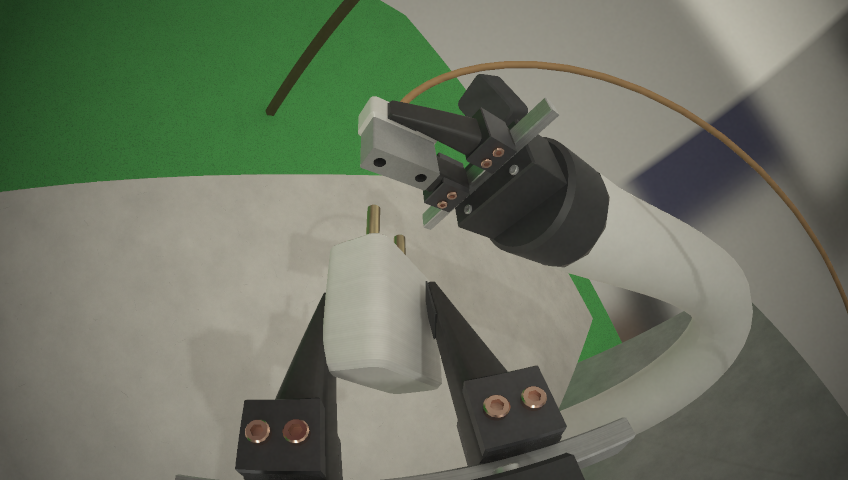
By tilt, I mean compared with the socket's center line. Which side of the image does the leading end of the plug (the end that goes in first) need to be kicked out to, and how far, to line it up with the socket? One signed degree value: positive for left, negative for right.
3°
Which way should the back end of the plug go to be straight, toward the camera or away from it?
Away from the camera, by 2°.
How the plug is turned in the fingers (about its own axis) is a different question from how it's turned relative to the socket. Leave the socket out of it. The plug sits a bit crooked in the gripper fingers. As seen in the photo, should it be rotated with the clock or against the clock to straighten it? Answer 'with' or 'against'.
with
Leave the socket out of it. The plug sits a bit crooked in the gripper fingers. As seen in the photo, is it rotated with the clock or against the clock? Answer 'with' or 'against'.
against
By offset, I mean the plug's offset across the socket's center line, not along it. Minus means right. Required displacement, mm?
-6.3 mm
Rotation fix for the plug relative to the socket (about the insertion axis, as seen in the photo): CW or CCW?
CCW
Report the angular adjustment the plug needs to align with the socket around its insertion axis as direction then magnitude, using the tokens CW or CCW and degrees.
CCW 32
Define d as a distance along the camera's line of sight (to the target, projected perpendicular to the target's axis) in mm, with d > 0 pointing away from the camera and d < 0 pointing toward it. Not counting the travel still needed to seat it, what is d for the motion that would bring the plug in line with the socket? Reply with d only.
-1.1
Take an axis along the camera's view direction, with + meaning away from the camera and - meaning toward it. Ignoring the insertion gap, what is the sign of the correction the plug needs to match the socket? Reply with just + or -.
-
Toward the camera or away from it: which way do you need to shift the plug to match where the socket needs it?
Toward
